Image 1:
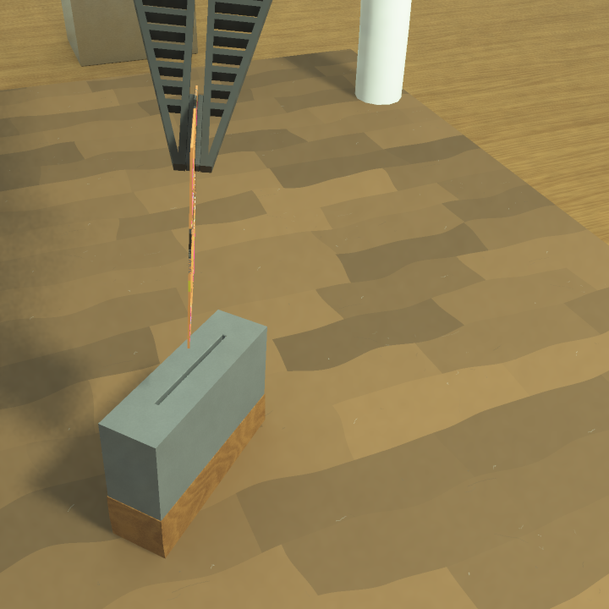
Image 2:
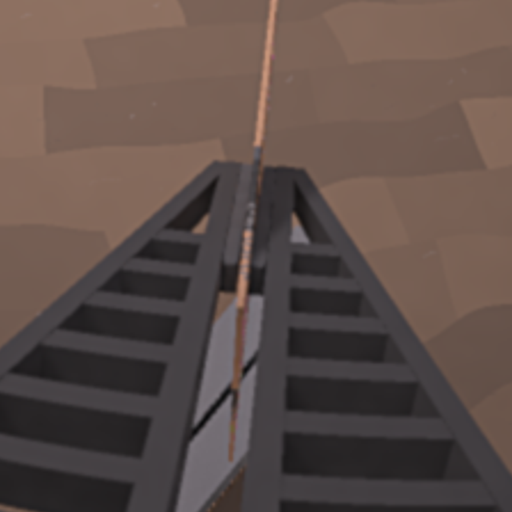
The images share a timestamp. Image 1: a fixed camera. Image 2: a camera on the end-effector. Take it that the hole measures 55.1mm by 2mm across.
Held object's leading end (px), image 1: (190,306)
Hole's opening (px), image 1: (192,367)
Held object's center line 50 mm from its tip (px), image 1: (192,203)
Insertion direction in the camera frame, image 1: [-0.06, 0.82, 0.57]
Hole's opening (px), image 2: (235,382)
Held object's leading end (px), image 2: (242,346)
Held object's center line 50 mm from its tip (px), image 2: (251,245)
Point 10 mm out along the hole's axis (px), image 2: (237,372)
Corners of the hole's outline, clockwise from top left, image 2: (292,305), (298,309), (173,463), (167,458)
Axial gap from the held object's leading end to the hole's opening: 32.9 mm
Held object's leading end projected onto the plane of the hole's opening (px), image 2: (235,383)
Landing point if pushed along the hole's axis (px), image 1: (192,366)
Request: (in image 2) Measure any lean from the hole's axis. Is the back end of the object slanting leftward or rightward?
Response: It slants leftward.
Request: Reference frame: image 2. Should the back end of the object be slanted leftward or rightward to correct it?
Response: It should be slanted rightward.
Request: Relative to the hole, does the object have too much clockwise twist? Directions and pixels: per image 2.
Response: No.
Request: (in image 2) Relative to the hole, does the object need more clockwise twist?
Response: Yes.
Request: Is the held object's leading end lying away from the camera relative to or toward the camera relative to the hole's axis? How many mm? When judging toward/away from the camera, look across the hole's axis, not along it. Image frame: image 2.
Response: Toward, 0.4 mm
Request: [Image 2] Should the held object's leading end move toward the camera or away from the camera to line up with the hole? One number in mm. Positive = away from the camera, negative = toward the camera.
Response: 0.4
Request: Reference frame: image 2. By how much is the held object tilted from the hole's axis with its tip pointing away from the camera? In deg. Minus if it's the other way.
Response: -2
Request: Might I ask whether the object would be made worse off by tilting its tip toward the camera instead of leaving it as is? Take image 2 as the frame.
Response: Yes
